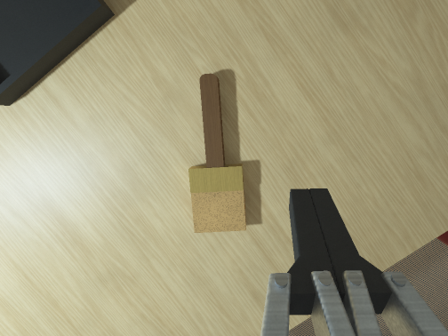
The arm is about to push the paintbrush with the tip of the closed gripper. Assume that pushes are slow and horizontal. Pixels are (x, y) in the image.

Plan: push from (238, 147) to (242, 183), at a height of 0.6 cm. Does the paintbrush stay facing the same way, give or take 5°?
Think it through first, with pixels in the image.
In the image, it goes mostly down.
The center of mass is at (216, 172).
The push's line passes right of the center of mass.
Pushing down, right of the center of mass, turns it clockwise.
Answer: No
